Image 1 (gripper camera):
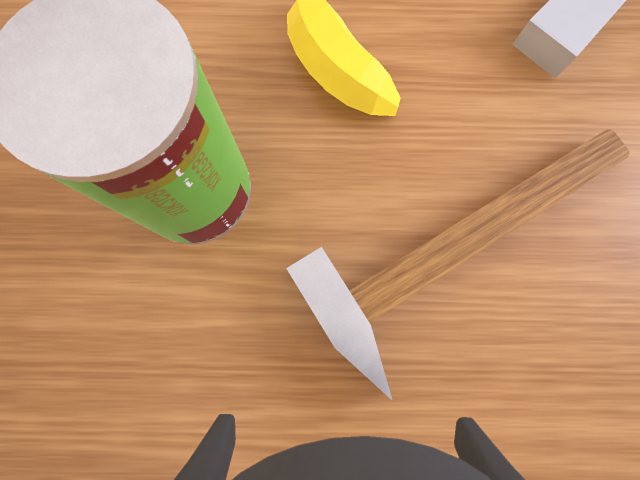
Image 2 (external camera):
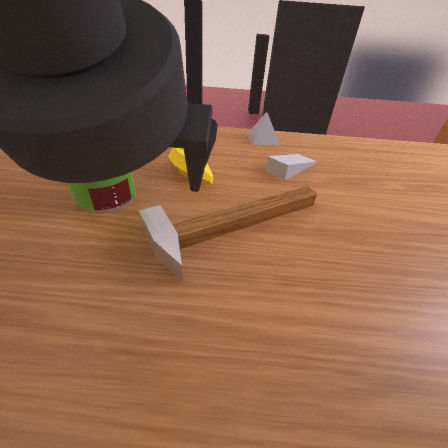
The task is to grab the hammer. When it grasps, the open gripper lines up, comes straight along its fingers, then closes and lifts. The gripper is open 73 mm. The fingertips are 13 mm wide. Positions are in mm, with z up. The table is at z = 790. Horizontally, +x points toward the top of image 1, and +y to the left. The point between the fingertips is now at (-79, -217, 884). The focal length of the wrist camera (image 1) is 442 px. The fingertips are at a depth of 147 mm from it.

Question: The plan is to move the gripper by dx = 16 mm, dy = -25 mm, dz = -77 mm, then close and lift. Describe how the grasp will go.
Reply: It's held firmly, and lifts cleanly.

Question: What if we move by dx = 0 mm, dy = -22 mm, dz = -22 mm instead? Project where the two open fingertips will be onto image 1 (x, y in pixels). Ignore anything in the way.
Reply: (303, 415) and (495, 417)

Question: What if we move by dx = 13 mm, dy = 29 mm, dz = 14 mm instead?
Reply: (132, 396) and (371, 399)
